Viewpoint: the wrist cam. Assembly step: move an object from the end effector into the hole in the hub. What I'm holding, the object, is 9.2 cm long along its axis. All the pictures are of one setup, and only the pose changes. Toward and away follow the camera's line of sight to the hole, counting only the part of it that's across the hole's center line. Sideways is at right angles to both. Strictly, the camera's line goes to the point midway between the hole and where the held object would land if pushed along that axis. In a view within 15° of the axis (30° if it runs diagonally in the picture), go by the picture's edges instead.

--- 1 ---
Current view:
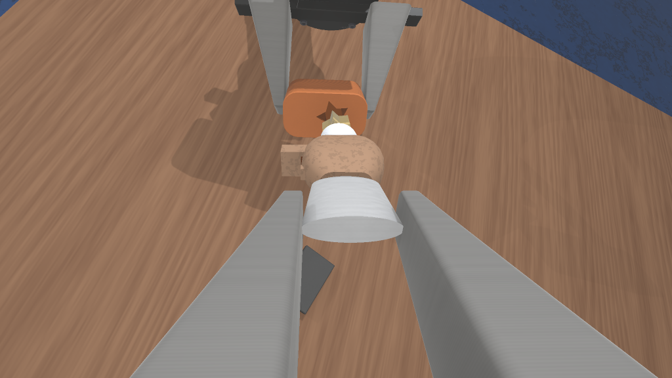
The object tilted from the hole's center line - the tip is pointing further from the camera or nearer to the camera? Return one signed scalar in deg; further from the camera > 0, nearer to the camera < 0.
0

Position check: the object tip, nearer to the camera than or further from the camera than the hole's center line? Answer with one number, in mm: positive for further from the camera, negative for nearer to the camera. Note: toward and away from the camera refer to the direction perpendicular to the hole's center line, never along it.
2

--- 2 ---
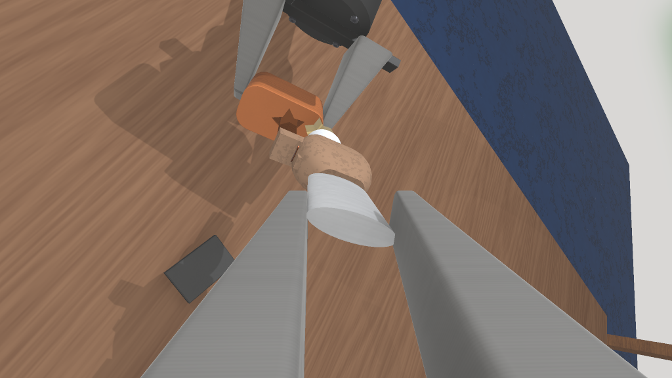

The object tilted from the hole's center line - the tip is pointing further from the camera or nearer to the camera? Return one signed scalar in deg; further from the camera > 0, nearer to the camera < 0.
5

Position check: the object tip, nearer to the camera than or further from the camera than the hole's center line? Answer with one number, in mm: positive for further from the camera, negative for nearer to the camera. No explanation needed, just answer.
0

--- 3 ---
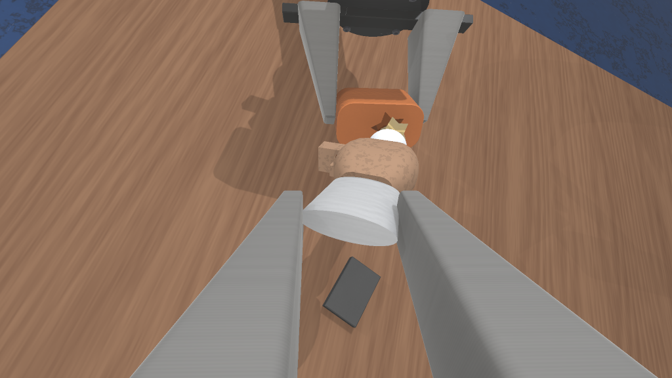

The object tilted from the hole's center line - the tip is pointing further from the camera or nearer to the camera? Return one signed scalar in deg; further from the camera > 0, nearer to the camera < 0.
14

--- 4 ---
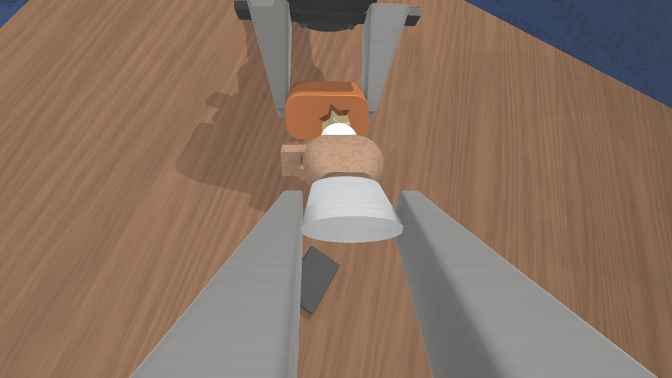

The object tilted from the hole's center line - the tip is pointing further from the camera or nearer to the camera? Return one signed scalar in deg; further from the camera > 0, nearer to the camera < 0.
0

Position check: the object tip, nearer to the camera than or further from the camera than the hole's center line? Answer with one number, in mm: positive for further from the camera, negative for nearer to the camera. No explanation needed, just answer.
0

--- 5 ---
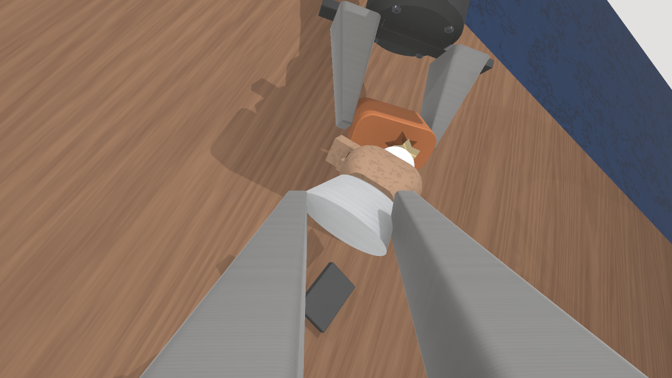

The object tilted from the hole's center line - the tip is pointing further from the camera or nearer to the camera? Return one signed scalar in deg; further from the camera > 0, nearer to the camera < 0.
24

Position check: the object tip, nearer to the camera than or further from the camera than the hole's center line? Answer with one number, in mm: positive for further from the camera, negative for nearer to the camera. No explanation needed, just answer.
2

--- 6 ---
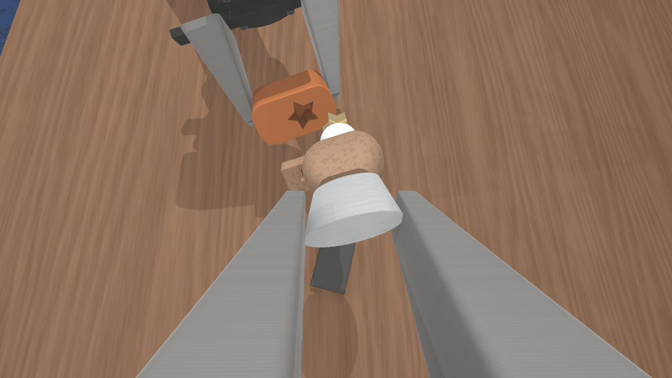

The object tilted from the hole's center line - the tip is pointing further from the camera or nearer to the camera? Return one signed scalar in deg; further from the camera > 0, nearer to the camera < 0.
7

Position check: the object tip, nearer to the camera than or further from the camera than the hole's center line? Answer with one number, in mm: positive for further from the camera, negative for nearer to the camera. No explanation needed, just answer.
7
